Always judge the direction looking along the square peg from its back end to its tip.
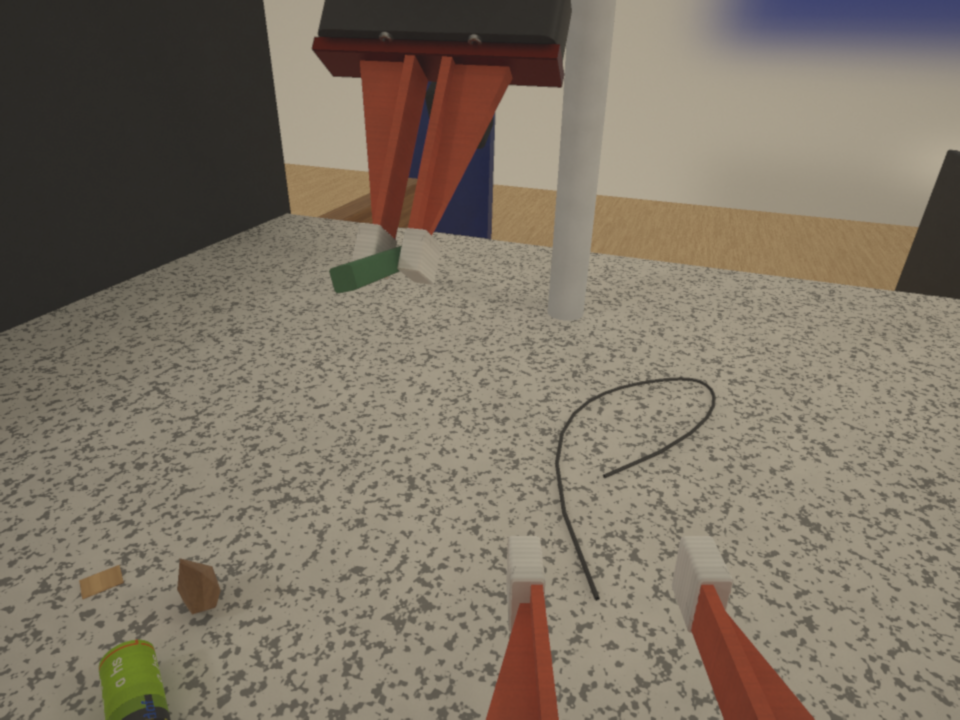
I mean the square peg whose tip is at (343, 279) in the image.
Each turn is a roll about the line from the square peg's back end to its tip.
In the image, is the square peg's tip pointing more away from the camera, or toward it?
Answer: toward
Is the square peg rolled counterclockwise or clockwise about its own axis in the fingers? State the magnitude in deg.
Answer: clockwise, 17°
